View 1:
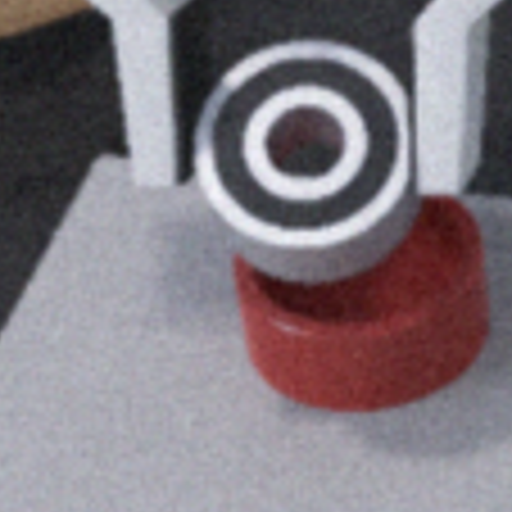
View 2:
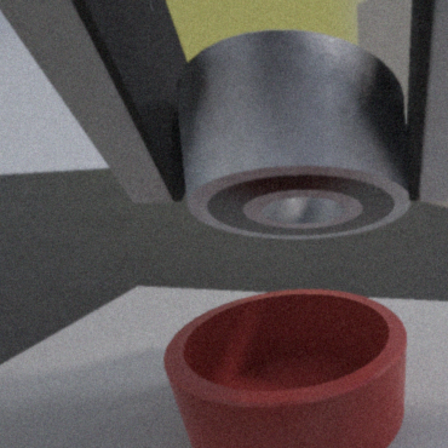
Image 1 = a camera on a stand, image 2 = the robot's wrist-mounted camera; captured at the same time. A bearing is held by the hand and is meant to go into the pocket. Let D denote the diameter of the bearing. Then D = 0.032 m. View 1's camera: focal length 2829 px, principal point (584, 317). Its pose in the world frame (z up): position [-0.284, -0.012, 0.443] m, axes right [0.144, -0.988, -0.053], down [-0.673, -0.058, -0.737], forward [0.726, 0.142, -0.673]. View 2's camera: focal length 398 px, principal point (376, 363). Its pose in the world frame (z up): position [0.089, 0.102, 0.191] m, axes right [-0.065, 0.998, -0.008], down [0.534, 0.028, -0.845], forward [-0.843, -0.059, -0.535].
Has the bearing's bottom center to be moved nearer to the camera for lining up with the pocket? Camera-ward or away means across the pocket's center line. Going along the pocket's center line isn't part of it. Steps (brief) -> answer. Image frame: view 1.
View 1: bottom at (316, 180), pocket at (357, 252)
View 2: bottom at (304, 211), pocket at (290, 332)
Let g be the gap along the axis, d the offset away from view 1's camera, and s the offset to the right in view 1
s ≈ -4.5 mm
In view 1 it looks 11.3 mm out along the axis: 0.76 g + 0.65 d = 11.3
In view 2 it looks 17.6 mm out along the axis: 0.89 g - 0.45 d = 17.6
Solving: g = 18.0 mm, d = -3.6 mm
Answer: no
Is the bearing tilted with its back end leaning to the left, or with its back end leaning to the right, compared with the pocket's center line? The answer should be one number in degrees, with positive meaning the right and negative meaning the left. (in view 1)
-3
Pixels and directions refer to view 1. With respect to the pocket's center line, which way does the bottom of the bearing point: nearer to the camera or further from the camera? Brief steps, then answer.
If it were straight, the bearing would be seen about 51° from end-on
It's seen about 23° from end-on
Its back end leans 51 - 23 = 28° nearer to the camera, so its bottom points further from the camera
Answer: further
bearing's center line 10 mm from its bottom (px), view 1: (308, 154)
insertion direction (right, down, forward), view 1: [0.05, 0.74, 0.67]
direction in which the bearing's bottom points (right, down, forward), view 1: [0.02, 0.32, 0.95]
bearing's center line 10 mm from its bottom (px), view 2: (298, 143)
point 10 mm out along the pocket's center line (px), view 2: (282, 273)
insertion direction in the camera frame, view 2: [0.01, 0.84, 0.54]
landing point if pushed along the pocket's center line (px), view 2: (315, 319)
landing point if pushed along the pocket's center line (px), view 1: (330, 271)
